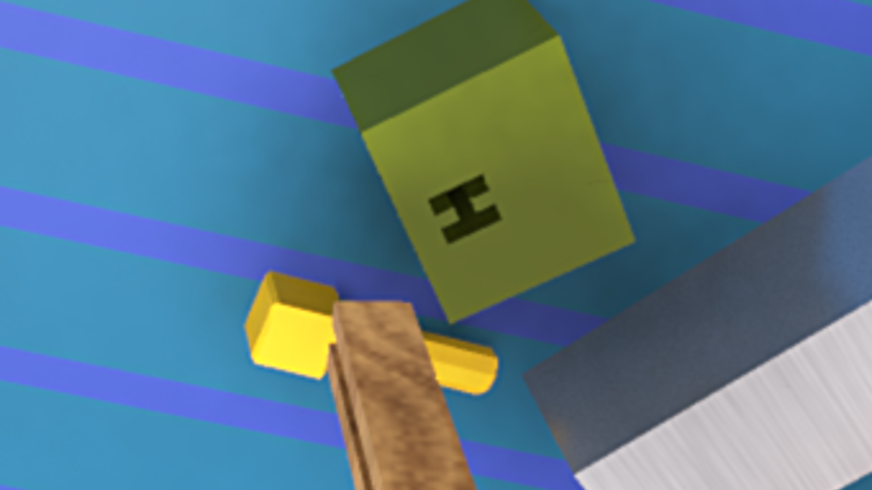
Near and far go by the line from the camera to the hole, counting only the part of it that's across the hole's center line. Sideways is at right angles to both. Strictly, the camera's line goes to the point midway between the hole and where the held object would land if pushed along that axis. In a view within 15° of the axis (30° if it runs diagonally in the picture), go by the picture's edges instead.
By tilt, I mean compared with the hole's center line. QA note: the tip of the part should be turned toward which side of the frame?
Left
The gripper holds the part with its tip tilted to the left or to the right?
The tip is tilted to the right.
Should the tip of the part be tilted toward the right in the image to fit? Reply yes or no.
no
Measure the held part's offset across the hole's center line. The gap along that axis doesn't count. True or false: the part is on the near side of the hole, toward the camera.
True
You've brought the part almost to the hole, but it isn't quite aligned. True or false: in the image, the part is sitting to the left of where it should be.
True
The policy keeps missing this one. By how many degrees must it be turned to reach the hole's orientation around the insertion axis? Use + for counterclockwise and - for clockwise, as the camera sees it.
29°
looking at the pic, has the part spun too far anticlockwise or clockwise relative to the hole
clockwise
